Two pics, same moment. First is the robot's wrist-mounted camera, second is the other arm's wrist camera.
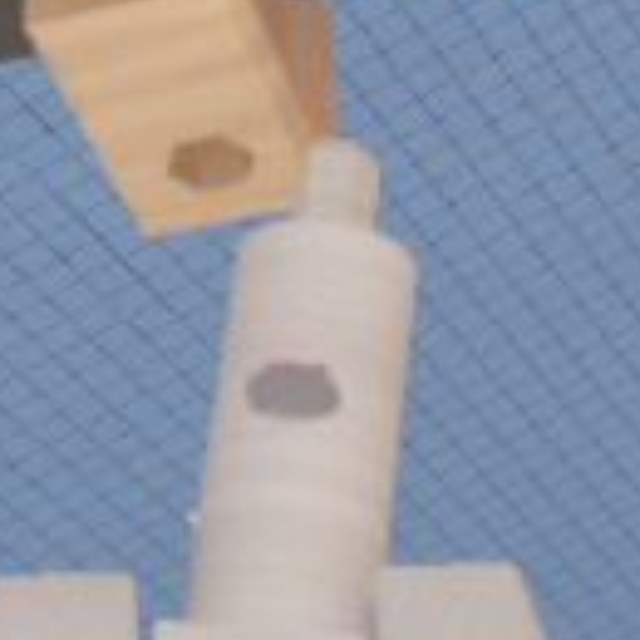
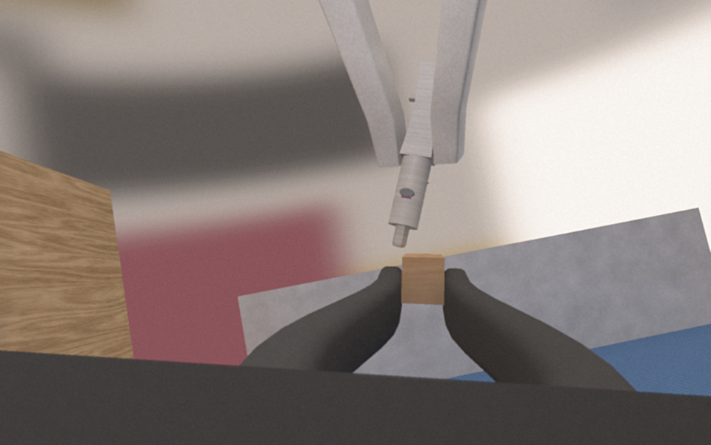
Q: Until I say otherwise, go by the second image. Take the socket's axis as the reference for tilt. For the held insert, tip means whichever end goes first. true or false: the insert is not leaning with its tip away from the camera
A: true

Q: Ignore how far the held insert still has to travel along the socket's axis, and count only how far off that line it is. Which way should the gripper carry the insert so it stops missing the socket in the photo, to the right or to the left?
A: It should carry it to the right.

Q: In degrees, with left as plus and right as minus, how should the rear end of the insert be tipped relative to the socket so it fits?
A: +11°

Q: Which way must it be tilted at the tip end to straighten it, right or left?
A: right
